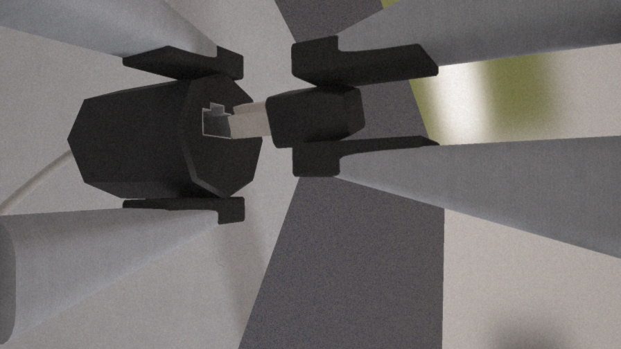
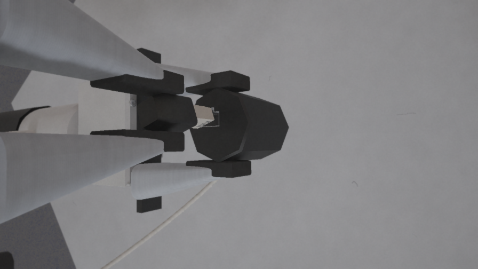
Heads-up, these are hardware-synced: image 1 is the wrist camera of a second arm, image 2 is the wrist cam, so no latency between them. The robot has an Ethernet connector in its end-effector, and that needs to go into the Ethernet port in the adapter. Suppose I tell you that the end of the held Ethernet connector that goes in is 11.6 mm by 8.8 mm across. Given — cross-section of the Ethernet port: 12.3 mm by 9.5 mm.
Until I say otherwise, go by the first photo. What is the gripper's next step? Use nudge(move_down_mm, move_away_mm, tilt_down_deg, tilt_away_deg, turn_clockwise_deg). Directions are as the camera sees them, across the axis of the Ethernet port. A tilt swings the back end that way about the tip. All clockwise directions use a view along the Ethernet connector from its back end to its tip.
nudge(-0.6, -2.4, 1, 3, 19)
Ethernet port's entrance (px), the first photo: x=217, y=124
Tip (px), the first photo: x=241, y=123
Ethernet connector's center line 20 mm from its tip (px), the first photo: x=297, y=117
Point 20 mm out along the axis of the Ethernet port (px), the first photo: x=272, y=118
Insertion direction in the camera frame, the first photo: [-0.88, 0.02, 0.48]
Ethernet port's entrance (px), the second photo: x=209, y=119
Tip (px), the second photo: x=204, y=118
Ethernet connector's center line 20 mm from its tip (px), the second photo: x=176, y=115
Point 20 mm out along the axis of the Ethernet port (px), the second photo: x=184, y=116
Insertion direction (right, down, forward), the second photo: [0.51, 0.03, 0.86]
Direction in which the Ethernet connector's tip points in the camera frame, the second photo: [0.55, 0.03, 0.84]
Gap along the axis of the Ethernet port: 0.74 cm
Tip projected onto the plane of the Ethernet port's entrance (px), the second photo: x=213, y=119
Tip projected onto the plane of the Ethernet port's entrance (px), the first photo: x=222, y=125
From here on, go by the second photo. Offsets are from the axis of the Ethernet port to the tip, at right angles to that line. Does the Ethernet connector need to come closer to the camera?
No.
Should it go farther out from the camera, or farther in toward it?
Farther out from the camera, 2.4 mm.
